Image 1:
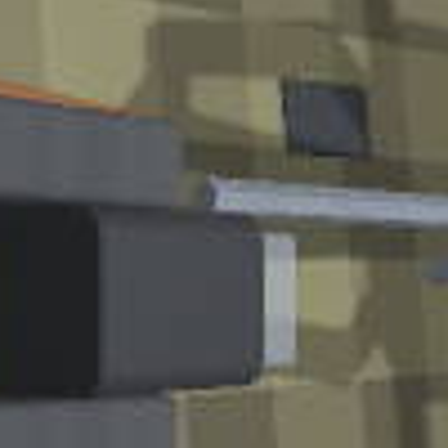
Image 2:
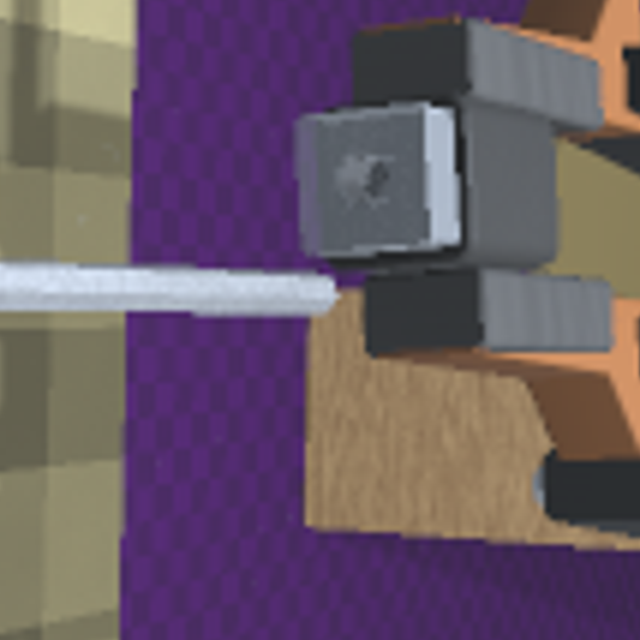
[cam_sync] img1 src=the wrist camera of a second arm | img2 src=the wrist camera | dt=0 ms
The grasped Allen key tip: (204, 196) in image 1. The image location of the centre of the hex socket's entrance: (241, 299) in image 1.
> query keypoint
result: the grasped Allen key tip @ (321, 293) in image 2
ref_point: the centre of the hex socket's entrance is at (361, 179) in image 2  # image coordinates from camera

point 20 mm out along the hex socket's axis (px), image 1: (375, 297)
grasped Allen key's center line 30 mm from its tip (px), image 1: (399, 209)
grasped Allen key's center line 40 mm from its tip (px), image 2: (28, 285)
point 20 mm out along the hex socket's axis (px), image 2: (234, 163)
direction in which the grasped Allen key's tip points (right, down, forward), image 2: [0.38, 0.01, 0.92]
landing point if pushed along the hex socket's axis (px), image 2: (322, 293)
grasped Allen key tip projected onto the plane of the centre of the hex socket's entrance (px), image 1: (203, 196)
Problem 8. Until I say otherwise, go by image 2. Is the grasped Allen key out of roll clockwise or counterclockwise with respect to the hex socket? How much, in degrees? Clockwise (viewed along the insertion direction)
Hard to tell from this view: probably between 39.0° clockwise and 5.0° clockwise. A closer look or another angle would help.
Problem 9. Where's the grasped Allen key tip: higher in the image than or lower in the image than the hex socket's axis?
lower
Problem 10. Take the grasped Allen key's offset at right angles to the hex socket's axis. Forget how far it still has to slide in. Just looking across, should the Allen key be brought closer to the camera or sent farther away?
closer
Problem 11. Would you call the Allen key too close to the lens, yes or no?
No
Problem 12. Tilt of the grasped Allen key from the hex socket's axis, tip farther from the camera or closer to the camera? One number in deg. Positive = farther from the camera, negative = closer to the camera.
0.0
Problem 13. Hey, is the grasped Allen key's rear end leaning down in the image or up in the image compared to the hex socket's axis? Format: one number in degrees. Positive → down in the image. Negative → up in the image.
0.0
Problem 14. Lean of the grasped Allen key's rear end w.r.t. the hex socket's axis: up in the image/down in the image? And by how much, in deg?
0.0°
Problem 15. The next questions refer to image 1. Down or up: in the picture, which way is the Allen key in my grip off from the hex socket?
up
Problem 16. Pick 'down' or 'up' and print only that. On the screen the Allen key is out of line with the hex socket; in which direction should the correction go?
down
